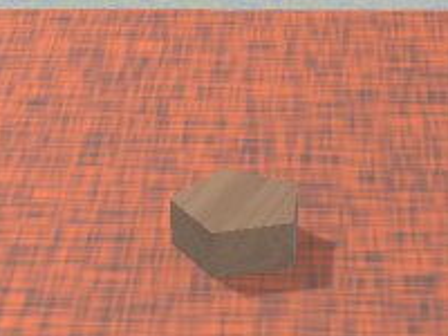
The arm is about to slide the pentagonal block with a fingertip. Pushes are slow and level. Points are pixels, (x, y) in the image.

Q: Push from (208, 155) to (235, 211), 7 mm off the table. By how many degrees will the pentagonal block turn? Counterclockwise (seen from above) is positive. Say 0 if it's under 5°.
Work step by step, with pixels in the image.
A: In the image, it goes mostly down.
The center of mass is at (239, 223).
The push's line passes through the center of mass.
Pushing down, through the center of mass, slides it with almost no turn.
Answer: 0
